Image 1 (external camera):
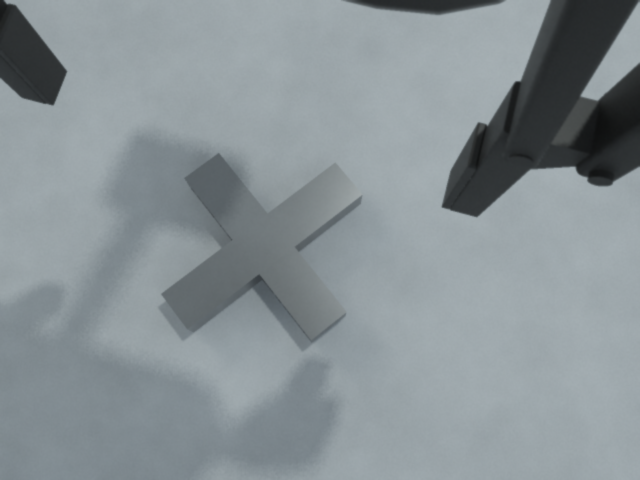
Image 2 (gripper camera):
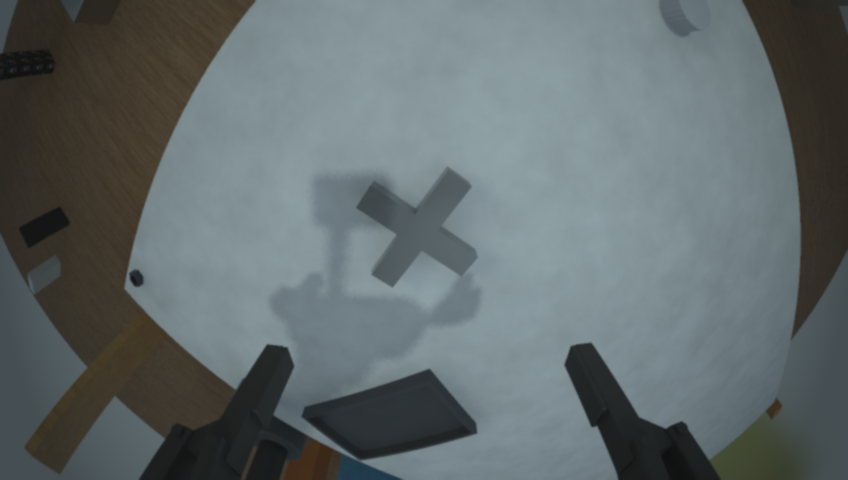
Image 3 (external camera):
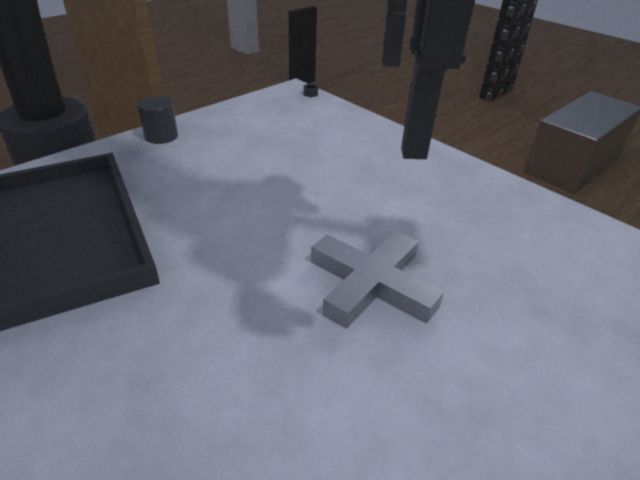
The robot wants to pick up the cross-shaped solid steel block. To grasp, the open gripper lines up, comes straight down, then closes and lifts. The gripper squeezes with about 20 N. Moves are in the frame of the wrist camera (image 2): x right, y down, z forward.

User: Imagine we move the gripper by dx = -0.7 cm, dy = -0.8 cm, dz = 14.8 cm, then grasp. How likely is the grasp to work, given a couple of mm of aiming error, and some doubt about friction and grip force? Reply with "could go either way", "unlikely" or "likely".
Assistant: unlikely
